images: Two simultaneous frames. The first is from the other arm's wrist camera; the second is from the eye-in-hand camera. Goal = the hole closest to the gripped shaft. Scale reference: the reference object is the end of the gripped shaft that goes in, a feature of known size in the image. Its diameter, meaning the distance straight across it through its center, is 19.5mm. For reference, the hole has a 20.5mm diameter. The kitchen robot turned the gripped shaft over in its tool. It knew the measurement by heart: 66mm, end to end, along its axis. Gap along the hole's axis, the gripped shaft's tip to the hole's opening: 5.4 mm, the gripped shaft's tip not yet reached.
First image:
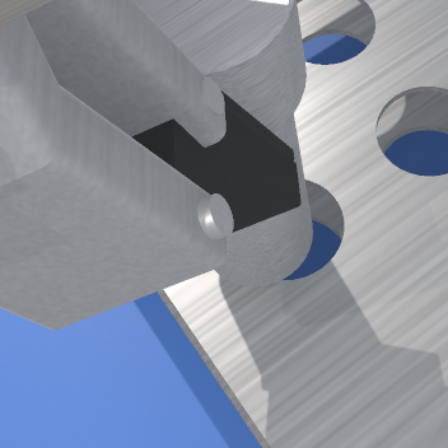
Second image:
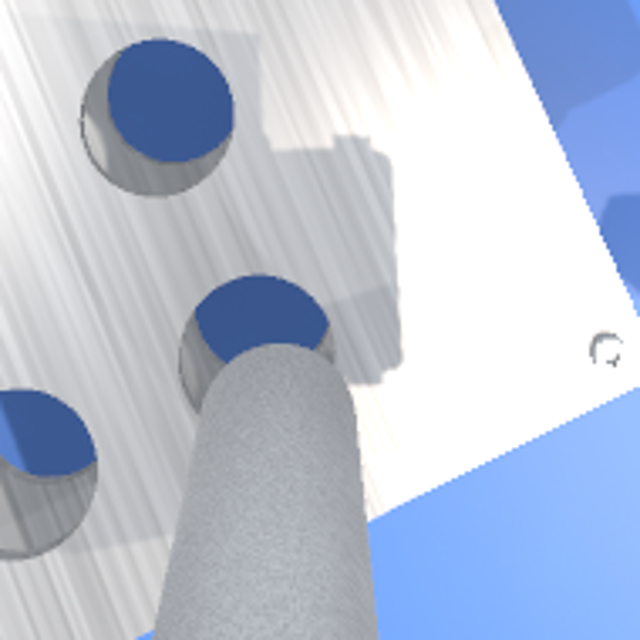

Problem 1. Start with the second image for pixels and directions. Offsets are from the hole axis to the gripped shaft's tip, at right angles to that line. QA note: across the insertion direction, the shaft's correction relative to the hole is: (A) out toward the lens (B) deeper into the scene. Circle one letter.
A
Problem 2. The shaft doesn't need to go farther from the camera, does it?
No, it doesn't.
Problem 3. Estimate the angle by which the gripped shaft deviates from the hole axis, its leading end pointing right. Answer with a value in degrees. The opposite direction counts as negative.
0
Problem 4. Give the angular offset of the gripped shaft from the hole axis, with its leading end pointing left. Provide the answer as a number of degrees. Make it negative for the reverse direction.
0
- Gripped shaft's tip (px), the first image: (258, 234)
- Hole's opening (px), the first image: (288, 227)
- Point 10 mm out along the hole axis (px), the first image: (282, 200)
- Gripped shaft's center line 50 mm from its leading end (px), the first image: (215, 69)
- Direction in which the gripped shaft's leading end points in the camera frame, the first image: [0.06, 0.64, 0.77]
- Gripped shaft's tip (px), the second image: (278, 426)
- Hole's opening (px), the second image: (257, 357)
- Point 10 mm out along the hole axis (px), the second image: (252, 400)
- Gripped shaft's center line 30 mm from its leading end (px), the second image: (266, 627)
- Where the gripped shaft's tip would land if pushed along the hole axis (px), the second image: (279, 401)
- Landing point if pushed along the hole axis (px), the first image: (261, 248)
